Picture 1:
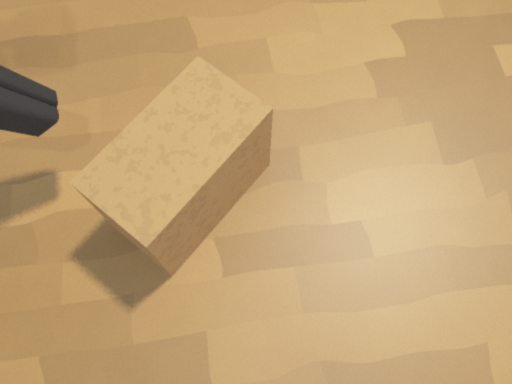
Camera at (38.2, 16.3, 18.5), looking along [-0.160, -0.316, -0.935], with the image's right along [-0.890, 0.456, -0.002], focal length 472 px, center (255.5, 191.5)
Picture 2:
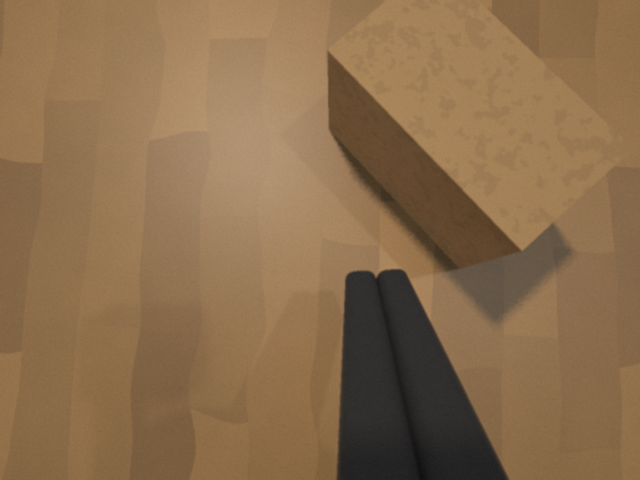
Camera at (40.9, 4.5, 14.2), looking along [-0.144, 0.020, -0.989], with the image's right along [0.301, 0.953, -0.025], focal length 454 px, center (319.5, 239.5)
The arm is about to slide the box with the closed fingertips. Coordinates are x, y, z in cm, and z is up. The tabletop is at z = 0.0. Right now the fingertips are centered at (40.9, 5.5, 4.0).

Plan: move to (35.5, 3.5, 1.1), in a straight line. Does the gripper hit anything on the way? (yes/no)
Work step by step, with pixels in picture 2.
Path of the gripper's tip: (375, 293) to (247, 145)
Height above the table: 4.0 cm to 1.1 cm
Nothing is in the way.
Answer: no

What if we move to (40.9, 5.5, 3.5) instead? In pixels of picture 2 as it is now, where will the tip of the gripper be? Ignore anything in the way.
(373, 293)

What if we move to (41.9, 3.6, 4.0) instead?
(306, 362)
